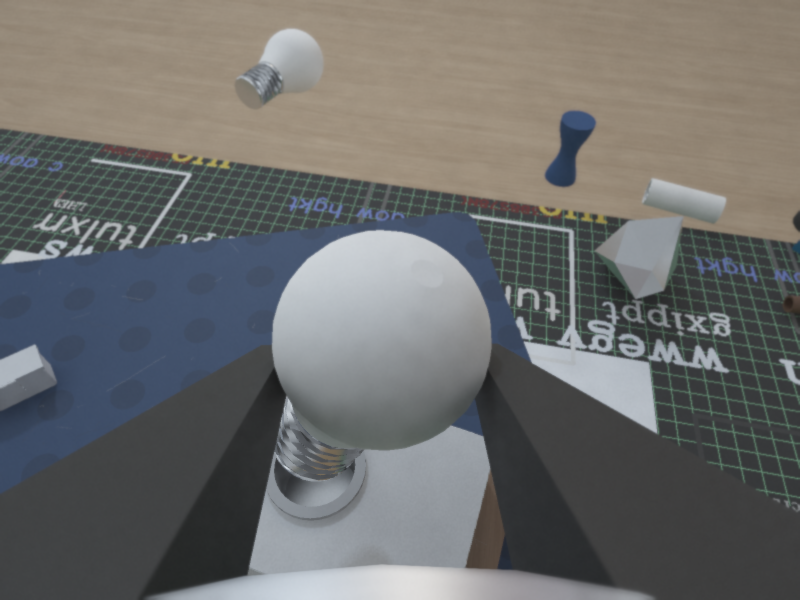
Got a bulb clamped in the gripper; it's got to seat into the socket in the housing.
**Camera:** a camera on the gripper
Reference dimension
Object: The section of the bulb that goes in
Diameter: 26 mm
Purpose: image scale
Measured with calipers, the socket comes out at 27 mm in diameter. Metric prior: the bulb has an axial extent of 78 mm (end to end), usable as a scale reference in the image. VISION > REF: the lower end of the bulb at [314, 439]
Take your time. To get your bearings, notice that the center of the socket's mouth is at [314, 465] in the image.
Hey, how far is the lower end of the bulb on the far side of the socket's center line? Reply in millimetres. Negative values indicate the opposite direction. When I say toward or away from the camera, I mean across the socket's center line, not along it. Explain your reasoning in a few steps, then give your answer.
Bottom at [314, 439], socket at [314, 465]
Gap along the axis ≈ 29.2 mm
Pushed straight in, it lands at [322, 475]
Its miss has a component of 12.1 px to the near side
Scale that way ≈ 2.89 px/mm
Offset = 12.1 / 2.89 = 4.2 mm
Answer: -4.2
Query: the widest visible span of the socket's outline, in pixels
83 px
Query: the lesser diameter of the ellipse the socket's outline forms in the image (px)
76 px
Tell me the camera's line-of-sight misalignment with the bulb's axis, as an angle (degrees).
27 deg
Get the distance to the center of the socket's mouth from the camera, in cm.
19.0 cm
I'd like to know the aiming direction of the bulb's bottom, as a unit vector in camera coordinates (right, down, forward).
[-0.38, 0.58, 0.72]
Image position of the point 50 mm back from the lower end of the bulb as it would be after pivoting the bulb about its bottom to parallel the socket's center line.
[291, 343]
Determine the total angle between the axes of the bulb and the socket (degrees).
21 deg
